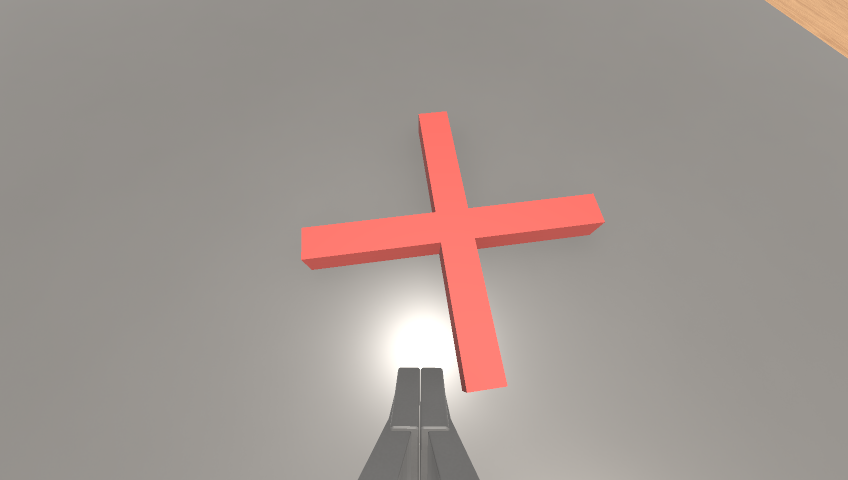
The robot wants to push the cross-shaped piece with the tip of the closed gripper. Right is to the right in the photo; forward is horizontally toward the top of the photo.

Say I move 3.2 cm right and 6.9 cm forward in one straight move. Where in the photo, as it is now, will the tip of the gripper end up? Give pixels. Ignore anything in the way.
(481, 245)

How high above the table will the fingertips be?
0.7 cm

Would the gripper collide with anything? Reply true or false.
true
